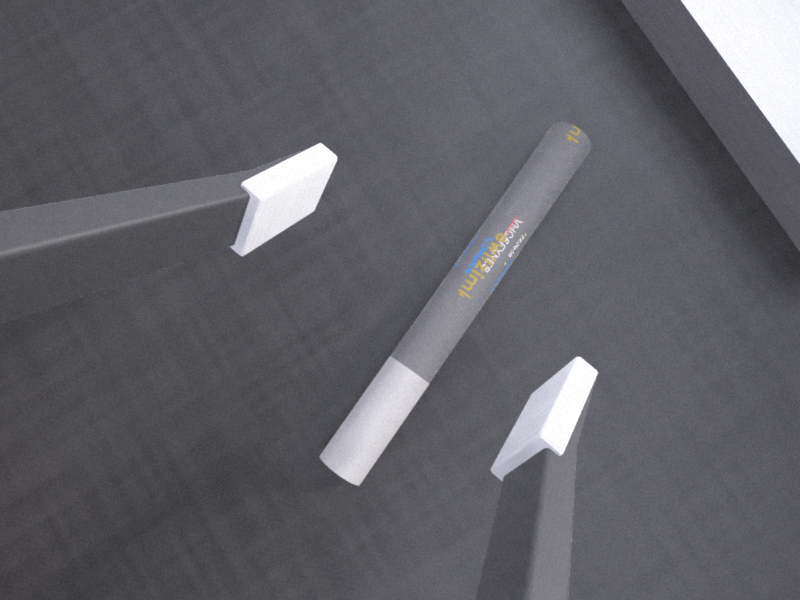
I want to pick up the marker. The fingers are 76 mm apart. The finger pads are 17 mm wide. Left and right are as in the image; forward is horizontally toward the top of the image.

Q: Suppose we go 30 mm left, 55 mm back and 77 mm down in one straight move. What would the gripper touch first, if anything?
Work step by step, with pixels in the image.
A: Path of the gripper's tip: (437, 278) to (346, 455)
Height above the table: 57 mm to -20 mm
After 64 mm, a finger hits the table at (275, 349).
Answer: The table
